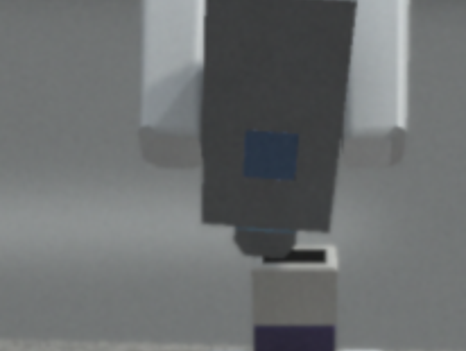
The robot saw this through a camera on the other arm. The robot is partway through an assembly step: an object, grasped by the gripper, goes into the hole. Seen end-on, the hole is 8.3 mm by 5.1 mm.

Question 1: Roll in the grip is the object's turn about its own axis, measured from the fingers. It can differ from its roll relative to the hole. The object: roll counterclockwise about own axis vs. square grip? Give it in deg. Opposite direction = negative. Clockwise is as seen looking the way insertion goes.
-0.5
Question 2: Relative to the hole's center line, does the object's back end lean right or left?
Right
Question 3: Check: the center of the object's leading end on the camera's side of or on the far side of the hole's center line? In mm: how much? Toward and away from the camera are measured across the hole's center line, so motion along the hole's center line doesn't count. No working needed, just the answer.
Far side, 0.5 mm
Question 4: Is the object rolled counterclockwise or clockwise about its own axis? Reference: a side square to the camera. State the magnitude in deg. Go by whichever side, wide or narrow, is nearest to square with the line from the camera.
Counterclockwise, 0.3 degrees
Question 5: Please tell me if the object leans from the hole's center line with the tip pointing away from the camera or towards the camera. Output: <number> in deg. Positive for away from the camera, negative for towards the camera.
13.7
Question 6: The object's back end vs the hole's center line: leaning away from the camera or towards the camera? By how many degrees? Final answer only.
Towards, 13.7 degrees
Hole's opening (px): (294, 256)
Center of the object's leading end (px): (264, 250)
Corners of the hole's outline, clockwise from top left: (262, 248), (326, 248), (327, 263), (261, 263)
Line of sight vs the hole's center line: 67.3 degrees
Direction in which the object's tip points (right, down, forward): [-0.08, 0.71, 0.70]
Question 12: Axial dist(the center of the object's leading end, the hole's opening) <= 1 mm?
Yes
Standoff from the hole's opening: 0.6 mm
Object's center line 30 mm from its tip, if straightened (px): (260, 4)
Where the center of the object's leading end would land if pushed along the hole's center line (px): (264, 254)
